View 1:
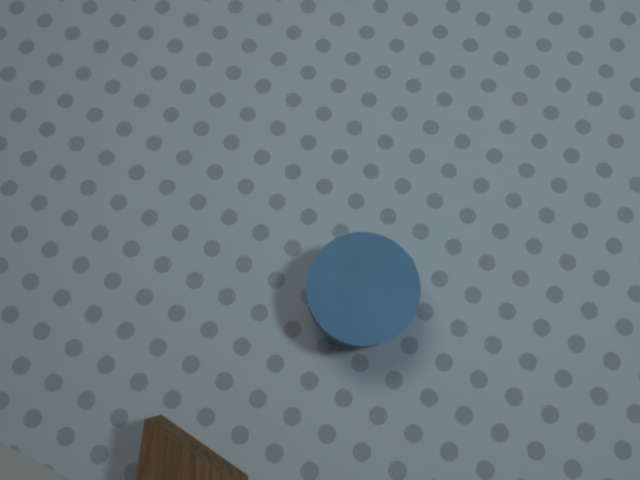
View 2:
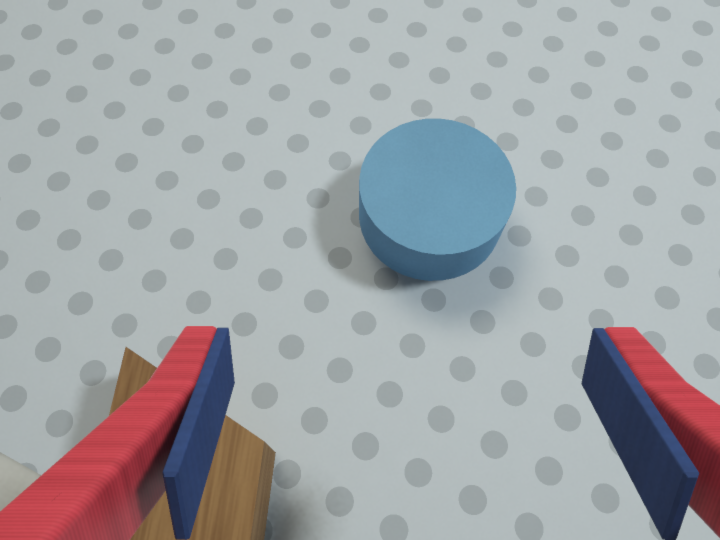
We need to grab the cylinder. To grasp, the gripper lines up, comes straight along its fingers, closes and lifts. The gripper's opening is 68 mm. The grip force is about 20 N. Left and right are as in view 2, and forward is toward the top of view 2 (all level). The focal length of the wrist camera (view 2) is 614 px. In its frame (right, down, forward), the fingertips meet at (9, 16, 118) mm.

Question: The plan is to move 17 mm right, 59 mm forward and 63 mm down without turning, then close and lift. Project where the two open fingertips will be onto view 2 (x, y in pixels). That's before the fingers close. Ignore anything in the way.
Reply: (334, 230) and (543, 231)

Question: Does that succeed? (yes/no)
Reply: no

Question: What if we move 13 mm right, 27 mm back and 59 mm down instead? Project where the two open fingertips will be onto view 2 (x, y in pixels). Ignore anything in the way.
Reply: (314, 514) and (571, 515)
